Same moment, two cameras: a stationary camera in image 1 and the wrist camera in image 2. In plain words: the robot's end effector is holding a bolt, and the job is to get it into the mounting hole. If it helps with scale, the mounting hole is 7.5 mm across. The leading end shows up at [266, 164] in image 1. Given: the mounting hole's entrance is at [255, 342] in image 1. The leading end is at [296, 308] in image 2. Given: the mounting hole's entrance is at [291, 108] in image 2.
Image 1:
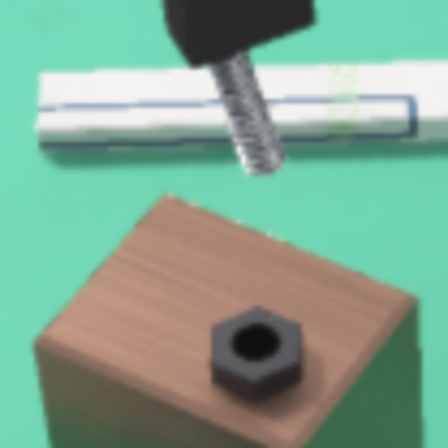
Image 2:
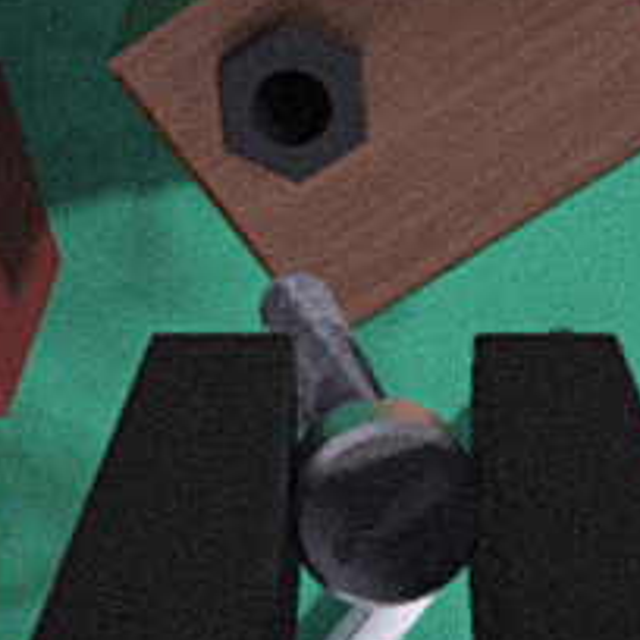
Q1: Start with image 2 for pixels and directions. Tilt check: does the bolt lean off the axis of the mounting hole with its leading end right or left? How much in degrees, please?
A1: 8.1° left
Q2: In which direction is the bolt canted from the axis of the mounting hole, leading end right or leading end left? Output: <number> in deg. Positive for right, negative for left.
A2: -8.1
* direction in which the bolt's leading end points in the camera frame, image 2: [-0.16, -0.30, 0.94]
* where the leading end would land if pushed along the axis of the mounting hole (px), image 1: [279, 324]
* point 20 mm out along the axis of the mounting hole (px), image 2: [281, 190]
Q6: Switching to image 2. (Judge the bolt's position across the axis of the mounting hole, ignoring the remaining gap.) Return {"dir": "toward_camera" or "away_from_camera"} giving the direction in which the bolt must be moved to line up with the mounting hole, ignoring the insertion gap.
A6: {"dir": "toward_camera"}
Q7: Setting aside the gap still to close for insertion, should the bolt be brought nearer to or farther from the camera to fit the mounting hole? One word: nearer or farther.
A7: nearer
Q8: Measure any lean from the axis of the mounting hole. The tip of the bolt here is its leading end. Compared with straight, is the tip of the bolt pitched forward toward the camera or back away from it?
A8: The tip is pitched back away from the camera.
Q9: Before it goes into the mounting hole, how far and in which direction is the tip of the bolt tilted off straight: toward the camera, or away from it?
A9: 10.5° away from the camera
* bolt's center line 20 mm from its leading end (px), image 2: [331, 386]
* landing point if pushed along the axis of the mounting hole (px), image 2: [310, 154]
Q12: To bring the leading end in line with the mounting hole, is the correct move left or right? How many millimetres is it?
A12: 2 mm left
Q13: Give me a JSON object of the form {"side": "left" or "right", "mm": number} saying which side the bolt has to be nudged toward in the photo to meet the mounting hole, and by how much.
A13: {"side": "left", "mm": 2}
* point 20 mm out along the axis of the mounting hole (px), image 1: [247, 247]
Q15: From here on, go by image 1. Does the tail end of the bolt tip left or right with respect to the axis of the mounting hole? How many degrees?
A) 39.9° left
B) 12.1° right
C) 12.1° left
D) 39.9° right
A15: C
